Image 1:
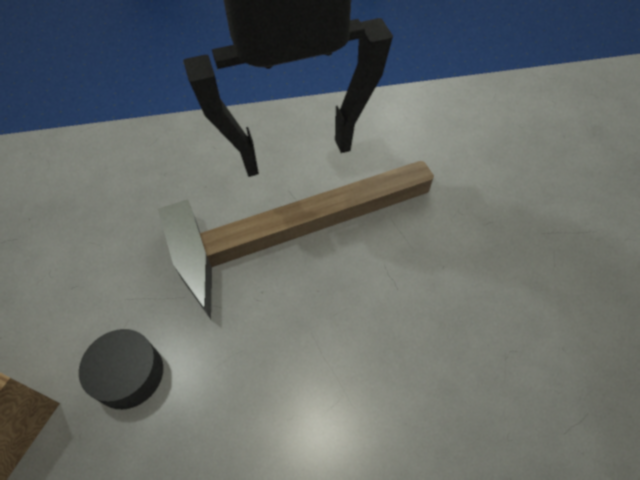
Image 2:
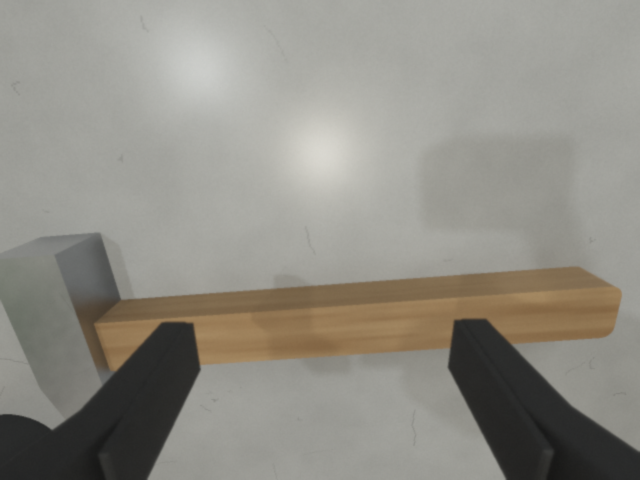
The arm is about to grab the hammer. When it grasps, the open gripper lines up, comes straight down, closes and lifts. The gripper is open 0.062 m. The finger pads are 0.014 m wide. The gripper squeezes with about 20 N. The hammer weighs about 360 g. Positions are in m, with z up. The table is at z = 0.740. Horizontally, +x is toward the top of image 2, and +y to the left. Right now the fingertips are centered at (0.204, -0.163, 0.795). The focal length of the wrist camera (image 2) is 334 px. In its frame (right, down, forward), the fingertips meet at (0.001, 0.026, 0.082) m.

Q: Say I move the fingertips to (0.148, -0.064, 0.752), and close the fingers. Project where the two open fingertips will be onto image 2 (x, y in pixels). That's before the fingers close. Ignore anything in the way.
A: (14, 396) and (160, 394)

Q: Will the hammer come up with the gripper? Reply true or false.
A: true

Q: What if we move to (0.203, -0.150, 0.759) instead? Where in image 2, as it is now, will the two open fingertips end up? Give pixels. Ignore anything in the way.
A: (194, 285) and (372, 283)

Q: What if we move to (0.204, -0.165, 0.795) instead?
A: (203, 346) and (456, 343)

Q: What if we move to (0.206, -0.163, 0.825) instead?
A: (131, 453) and (520, 450)
